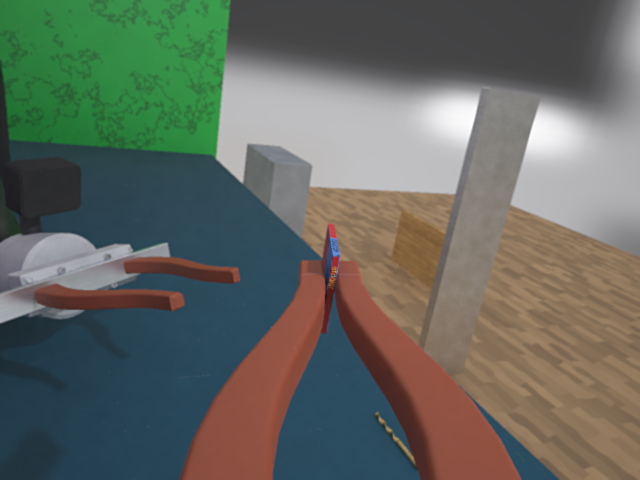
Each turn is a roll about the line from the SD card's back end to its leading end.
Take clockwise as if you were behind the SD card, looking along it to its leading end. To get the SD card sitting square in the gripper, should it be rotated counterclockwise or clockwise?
counterclockwise

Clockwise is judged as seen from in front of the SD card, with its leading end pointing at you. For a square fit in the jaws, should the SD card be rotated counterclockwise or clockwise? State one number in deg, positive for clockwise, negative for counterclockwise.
8

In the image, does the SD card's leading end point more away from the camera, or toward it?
away
